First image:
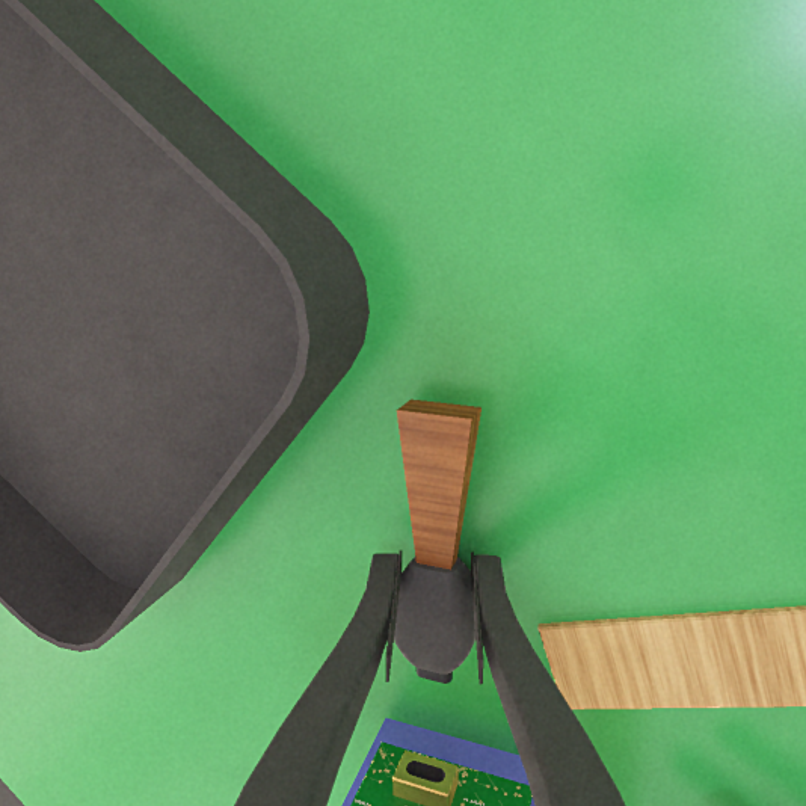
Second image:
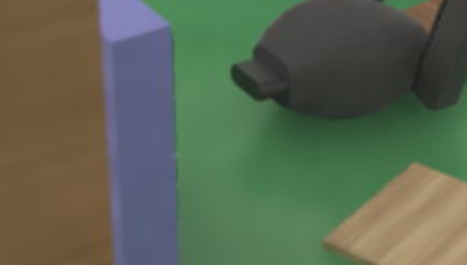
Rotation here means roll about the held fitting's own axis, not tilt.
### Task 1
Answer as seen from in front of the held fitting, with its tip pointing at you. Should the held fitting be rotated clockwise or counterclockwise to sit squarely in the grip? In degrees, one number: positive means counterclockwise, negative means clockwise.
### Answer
-18
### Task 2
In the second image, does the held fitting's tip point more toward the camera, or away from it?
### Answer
toward
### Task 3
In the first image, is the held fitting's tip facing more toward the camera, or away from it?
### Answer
away
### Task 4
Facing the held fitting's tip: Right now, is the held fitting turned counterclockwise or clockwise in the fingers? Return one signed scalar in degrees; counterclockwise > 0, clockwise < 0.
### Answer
18
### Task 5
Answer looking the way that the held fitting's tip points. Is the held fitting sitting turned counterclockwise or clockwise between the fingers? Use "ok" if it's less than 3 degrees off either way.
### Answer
clockwise
